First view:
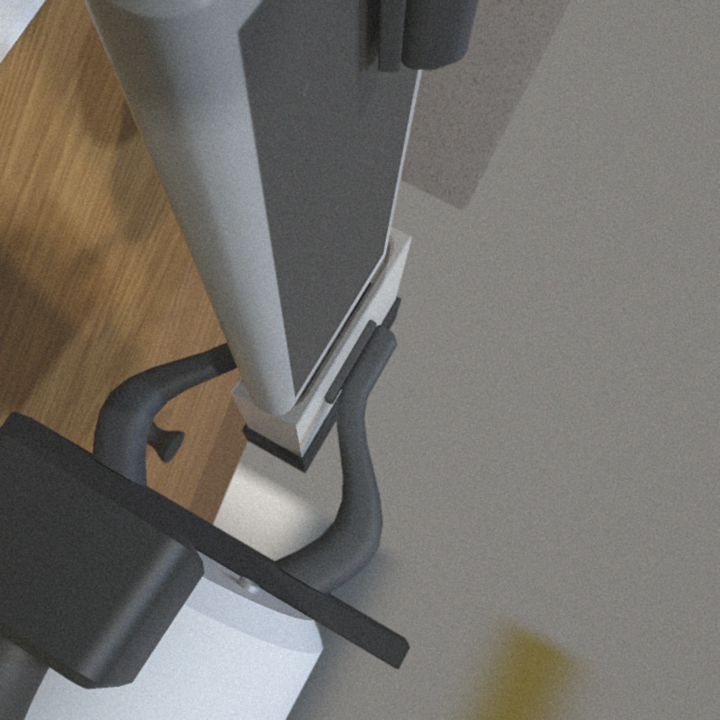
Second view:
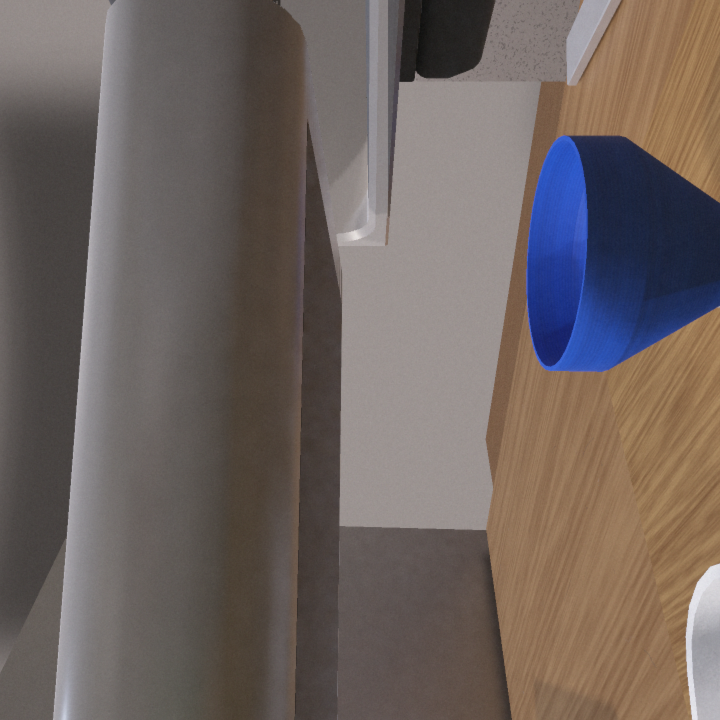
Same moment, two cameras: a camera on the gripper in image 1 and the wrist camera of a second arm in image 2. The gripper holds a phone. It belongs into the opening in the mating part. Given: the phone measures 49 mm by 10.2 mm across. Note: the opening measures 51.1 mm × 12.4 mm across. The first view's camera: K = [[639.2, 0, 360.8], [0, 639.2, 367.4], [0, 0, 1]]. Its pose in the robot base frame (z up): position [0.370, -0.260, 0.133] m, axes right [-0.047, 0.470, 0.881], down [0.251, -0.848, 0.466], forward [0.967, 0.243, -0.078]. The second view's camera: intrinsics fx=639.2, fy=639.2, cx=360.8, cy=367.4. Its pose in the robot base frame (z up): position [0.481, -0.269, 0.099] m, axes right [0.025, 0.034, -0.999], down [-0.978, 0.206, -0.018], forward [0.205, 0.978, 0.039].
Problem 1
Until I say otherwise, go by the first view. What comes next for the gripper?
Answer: Shift the phone 1.1 mm to the right and 5.5 mm further from the camera. Then slide it straight in.
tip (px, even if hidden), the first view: (320, 320)
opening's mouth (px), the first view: (325, 309)
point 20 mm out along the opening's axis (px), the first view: (325, 271)
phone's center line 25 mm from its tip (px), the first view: (320, 270)
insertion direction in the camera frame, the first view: [-0.06, 0.30, 0.95]
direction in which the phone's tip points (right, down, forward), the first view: [-0.06, 0.30, 0.95]
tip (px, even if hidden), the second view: (270, 187)
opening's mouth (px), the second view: (301, 144)
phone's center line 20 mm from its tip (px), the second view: (263, 426)
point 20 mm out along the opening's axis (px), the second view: (296, 355)
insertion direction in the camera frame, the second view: [0.01, -0.99, 0.15]
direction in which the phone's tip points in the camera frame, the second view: [0.01, -0.99, 0.15]
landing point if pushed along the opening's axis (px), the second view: (272, 114)
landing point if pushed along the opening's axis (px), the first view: (320, 331)
